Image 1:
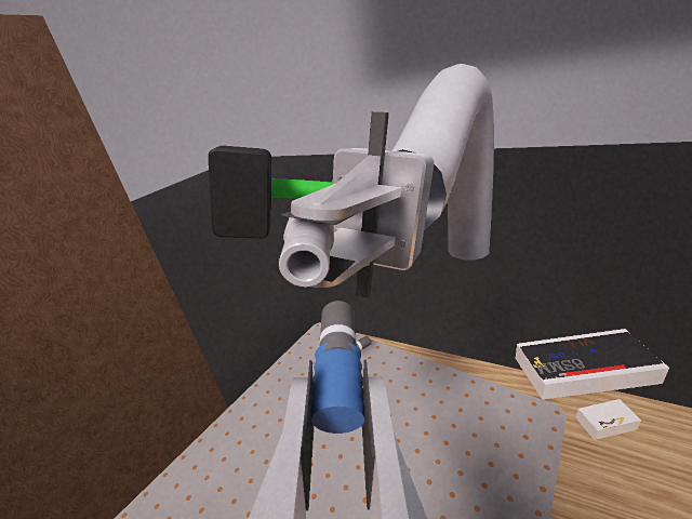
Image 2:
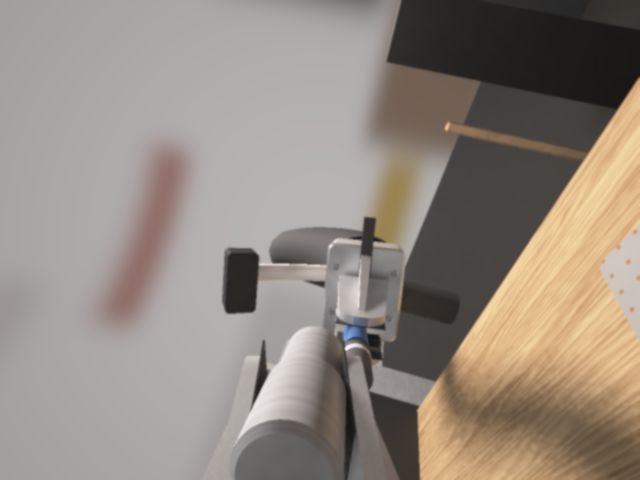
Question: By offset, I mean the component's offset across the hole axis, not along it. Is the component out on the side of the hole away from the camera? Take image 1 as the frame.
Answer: Yes
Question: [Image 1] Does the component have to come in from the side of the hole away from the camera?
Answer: Yes
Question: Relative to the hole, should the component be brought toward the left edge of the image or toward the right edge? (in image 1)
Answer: It should be brought toward the left edge.
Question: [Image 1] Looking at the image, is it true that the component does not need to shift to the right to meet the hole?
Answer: Yes
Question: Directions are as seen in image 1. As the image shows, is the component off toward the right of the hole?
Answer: Yes
